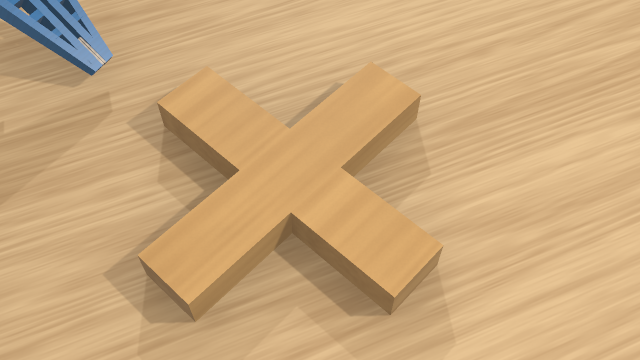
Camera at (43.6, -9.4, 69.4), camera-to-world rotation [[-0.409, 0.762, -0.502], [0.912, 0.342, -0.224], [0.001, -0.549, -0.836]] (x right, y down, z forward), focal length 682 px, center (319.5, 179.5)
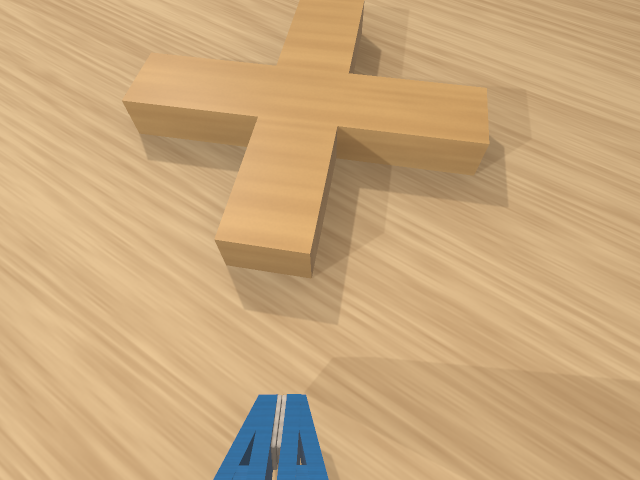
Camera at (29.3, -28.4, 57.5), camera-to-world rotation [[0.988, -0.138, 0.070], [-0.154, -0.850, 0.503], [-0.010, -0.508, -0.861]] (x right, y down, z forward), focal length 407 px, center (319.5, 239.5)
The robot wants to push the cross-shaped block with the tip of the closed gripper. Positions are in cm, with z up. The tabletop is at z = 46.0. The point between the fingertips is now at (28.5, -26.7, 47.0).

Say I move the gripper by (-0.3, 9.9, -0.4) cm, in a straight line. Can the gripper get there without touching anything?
No

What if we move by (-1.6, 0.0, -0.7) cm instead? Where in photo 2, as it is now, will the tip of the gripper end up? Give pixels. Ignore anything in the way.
(221, 420)
